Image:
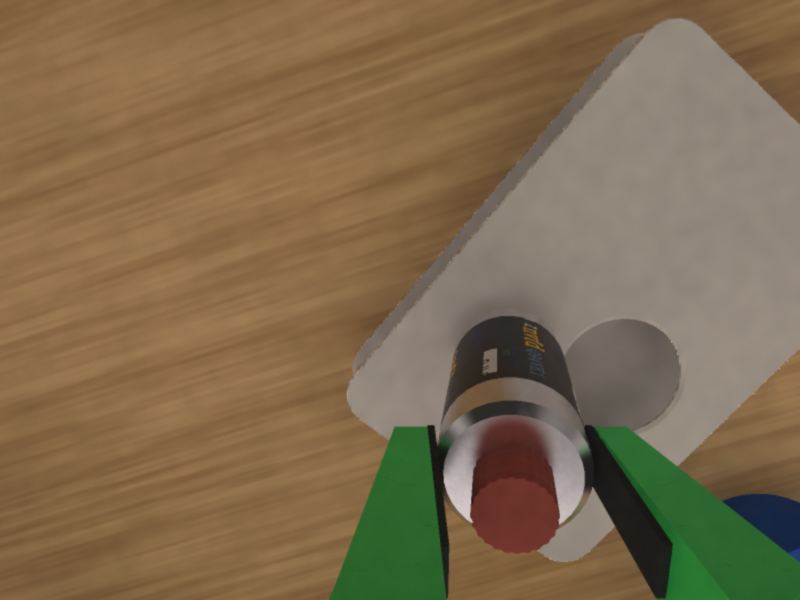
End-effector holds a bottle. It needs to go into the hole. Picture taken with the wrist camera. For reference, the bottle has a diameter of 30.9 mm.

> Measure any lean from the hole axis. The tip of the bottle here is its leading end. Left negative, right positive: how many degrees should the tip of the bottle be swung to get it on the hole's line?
-9°
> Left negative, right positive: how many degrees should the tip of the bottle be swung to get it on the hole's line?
-9°
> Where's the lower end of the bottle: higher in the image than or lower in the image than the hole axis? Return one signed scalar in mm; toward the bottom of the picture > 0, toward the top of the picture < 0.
-9
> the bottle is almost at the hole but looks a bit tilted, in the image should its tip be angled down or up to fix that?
its tip should be angled down.
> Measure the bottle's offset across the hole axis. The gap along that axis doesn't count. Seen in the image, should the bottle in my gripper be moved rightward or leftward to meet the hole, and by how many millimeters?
Rightward, 36 mm
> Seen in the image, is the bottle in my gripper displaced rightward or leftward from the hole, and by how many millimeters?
Leftward, 36 mm
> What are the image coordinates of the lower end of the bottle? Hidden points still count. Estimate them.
[507, 355]
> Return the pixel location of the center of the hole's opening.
[620, 378]
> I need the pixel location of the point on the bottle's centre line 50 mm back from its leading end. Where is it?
[511, 441]
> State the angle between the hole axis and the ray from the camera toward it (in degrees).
29°
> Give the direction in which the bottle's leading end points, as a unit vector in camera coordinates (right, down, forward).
[0.15, -0.28, 0.95]
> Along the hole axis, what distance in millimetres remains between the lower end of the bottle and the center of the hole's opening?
5 mm
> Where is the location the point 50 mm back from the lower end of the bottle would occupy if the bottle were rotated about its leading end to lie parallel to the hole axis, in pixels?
[548, 435]
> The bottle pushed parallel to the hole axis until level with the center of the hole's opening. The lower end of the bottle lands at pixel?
[504, 350]
